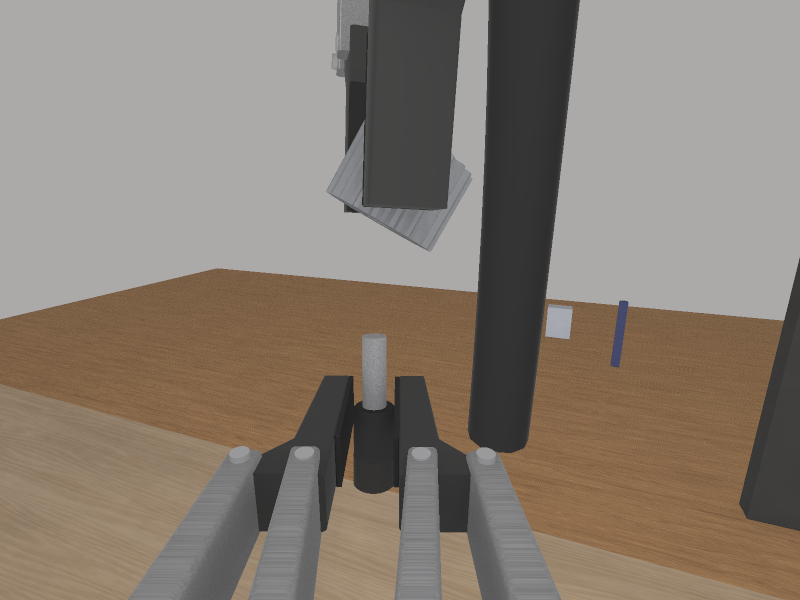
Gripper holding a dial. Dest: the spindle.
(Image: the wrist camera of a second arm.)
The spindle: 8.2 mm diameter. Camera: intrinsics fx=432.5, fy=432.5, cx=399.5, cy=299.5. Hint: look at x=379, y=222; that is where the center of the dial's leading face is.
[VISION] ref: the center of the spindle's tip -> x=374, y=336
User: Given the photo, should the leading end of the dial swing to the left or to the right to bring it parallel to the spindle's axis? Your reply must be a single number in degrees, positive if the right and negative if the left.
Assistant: 29.3

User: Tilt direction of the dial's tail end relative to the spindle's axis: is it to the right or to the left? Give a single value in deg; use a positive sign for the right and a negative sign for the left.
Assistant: 29.3

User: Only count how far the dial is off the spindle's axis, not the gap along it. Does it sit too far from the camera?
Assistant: No.

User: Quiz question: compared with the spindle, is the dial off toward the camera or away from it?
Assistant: Toward it
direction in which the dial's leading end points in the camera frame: [-0.50, 0.86, 0.10]
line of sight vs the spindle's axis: 78.1°
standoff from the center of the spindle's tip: 36 mm
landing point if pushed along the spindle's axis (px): x=378, y=358
